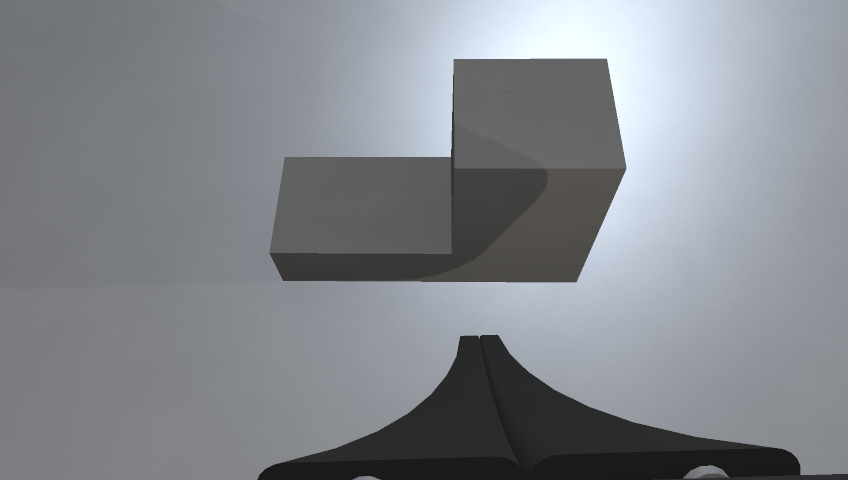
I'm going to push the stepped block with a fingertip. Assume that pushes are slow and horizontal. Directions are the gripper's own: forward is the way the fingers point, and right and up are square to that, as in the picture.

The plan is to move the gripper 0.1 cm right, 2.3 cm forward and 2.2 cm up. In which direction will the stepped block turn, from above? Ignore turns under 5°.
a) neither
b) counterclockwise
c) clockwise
a

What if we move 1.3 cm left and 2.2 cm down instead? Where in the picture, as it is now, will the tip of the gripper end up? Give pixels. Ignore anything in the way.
(419, 444)

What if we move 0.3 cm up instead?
(479, 338)
